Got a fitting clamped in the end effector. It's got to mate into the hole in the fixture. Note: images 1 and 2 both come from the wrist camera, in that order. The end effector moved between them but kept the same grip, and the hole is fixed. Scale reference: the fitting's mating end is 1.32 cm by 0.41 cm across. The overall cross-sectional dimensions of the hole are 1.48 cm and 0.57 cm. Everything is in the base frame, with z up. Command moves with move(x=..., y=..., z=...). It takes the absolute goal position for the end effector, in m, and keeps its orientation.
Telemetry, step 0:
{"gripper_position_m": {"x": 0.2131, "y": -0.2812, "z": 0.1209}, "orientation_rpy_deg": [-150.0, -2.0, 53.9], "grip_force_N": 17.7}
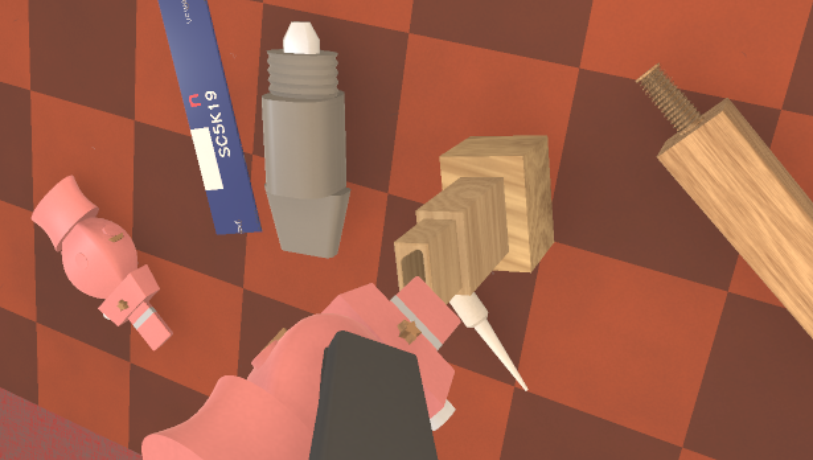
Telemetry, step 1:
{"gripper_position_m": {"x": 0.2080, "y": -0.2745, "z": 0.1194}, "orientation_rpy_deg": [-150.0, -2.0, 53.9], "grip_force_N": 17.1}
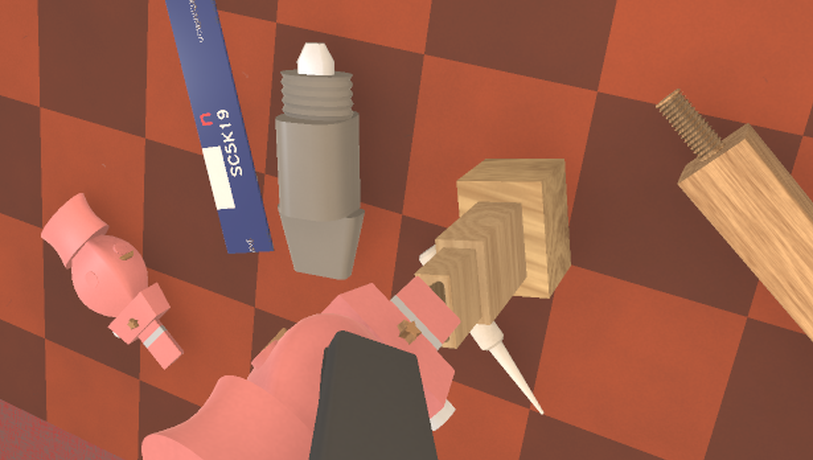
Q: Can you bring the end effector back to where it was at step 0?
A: move(x=0.2131, y=-0.2812, z=0.1209)

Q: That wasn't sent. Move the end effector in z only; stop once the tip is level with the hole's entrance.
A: move(x=0.2080, y=-0.2745, z=0.1081)
